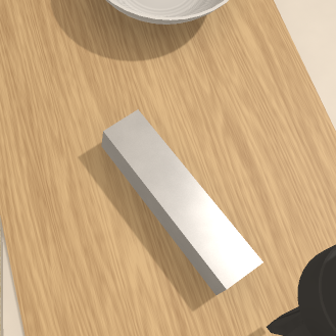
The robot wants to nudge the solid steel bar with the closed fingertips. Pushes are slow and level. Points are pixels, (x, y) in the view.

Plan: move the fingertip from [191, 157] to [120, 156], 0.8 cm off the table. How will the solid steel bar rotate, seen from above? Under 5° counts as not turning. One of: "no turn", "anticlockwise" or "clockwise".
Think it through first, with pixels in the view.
In the view, it goes mostly left.
The center of mass is at [175, 199].
The push's line passes above the center of mass.
Pushing left, above the center of mass, turns it counterclockwise.
Answer: anticlockwise
